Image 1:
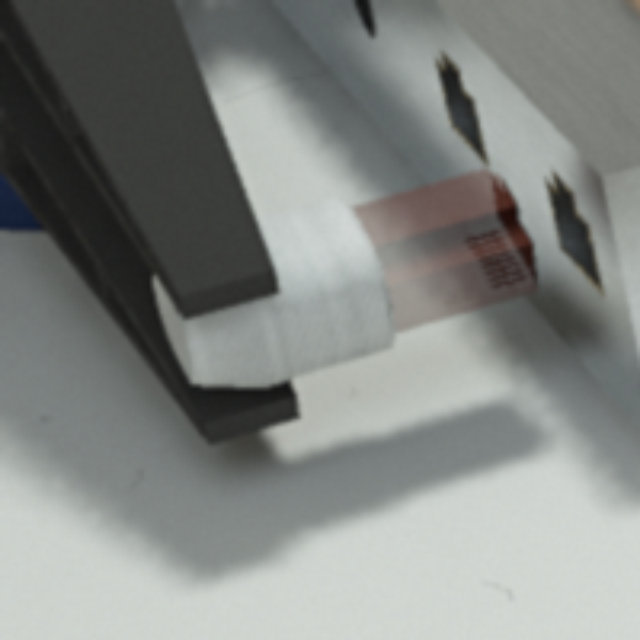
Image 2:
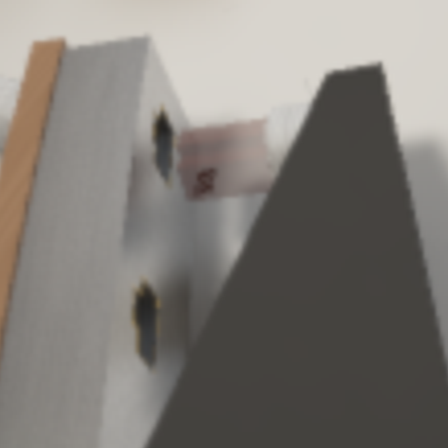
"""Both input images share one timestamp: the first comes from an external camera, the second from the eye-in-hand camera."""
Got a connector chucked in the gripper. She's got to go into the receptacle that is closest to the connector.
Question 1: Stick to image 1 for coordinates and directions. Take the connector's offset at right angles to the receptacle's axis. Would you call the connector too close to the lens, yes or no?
No
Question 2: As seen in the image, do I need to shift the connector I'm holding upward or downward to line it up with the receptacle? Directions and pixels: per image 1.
downward
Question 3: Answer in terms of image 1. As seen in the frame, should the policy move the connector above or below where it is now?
Below
